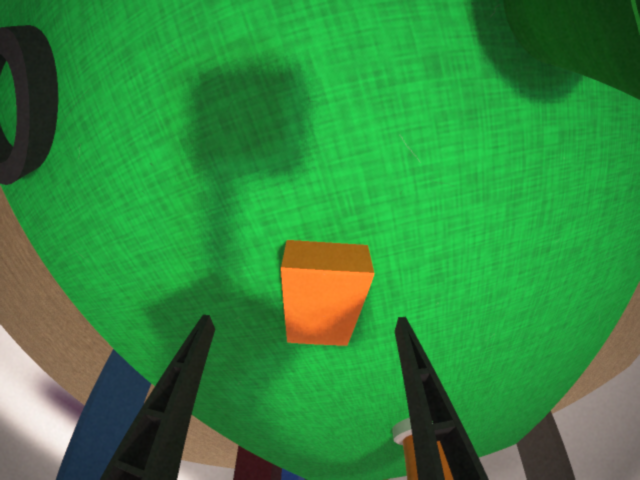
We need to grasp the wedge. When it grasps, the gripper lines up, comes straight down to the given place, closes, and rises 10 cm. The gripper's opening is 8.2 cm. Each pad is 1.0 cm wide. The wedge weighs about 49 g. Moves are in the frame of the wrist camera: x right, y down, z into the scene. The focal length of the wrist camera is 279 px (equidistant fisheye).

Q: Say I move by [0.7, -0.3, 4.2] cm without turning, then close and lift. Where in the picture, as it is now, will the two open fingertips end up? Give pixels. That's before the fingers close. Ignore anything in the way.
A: [250, 298] and [389, 298]

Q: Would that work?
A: Yes.

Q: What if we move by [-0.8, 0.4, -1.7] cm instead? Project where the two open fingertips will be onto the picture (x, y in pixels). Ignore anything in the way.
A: [182, 342] and [387, 349]

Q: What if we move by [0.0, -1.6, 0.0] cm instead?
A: [210, 287] and [397, 288]

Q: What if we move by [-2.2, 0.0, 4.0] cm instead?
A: [203, 301] and [339, 305]

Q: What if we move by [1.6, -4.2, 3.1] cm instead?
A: [259, 231] and [411, 230]

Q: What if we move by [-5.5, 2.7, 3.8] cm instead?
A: [160, 338] and [281, 350]

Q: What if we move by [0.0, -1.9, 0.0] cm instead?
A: [210, 281] and [398, 281]
